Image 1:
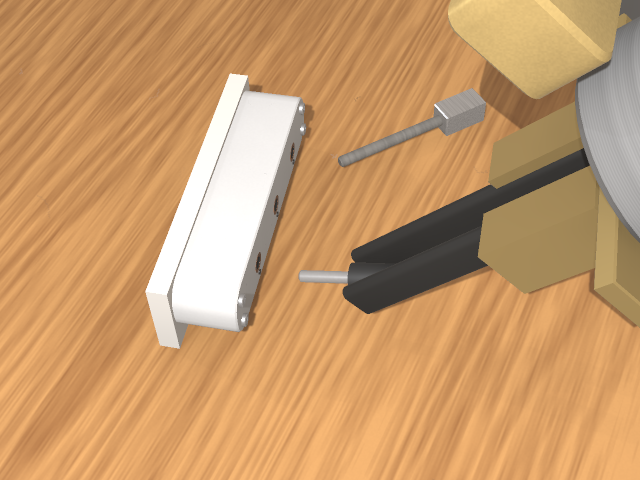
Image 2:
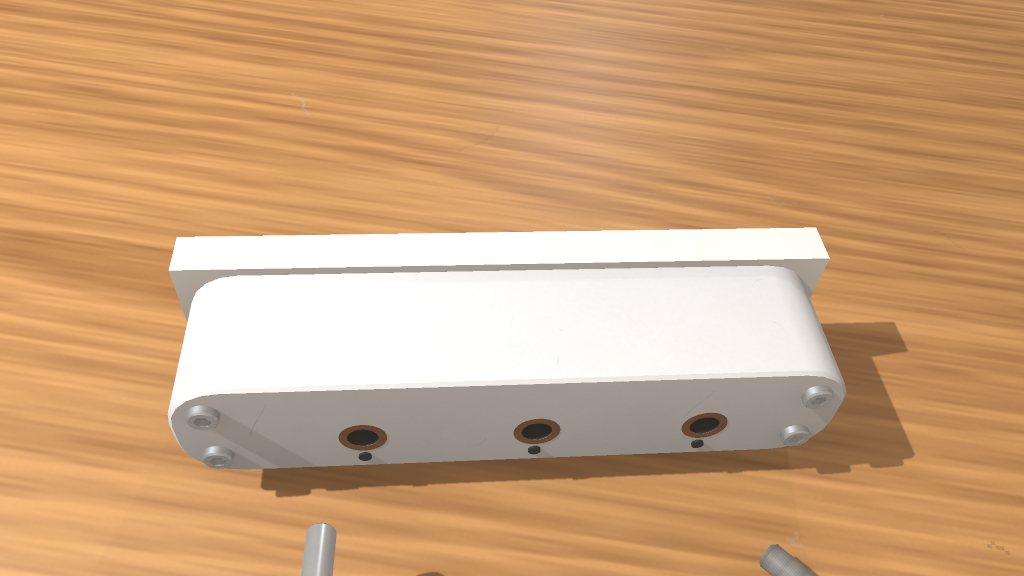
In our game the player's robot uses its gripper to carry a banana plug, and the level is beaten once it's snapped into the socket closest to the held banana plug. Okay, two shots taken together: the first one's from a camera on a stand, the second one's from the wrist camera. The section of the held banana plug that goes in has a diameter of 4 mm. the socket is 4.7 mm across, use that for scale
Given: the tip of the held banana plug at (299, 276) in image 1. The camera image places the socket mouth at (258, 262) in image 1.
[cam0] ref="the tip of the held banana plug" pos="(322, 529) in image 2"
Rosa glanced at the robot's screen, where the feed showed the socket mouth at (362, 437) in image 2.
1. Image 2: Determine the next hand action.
Swing the banana plug's back end 12 deg to the far side, pivoting on its tip. Move the banana plug 5.0 mm right and 1.9 mm to the far side. Then slide it straight in.
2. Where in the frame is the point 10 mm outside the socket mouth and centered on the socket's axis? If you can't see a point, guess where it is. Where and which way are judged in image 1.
(286, 266)
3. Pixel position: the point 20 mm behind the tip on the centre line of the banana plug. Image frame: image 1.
(357, 277)
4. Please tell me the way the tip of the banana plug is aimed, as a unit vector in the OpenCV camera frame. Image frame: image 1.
[-0.95, -0.02, 0.31]
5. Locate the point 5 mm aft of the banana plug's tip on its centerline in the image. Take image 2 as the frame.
(318, 560)
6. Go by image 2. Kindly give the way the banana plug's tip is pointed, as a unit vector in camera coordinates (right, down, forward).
[-0.08, -0.61, 0.79]
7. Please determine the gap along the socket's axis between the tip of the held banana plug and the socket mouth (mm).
15.6 mm
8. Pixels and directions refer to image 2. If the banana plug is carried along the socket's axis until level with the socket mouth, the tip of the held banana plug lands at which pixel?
(328, 430)
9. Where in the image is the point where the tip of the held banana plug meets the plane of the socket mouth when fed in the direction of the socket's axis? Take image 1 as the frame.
(254, 269)
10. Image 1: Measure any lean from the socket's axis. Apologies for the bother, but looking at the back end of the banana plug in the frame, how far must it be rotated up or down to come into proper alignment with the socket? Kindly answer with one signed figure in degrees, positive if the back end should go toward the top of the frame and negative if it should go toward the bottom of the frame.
-6°
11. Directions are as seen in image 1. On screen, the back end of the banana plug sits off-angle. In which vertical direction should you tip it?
Down
